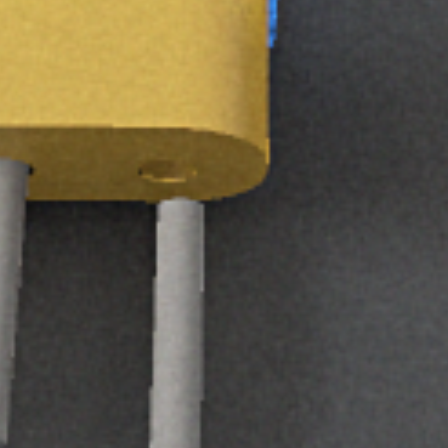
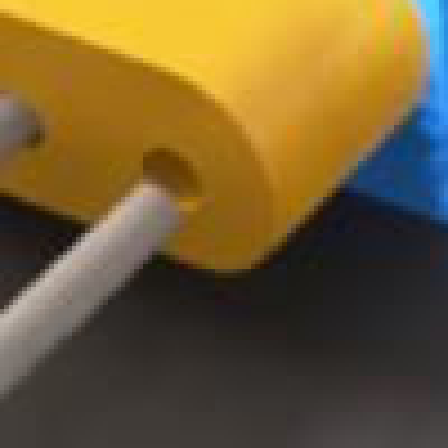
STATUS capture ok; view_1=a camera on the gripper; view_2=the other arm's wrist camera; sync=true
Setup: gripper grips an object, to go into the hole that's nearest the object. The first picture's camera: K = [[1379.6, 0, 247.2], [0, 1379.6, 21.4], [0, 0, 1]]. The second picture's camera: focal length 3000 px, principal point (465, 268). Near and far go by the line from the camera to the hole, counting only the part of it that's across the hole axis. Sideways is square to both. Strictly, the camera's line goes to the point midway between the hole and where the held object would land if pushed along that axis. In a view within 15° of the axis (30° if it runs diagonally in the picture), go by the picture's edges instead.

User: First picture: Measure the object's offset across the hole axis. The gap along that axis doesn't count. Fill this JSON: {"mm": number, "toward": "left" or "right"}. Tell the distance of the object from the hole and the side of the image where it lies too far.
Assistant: {"mm": 1.8, "toward": "right"}
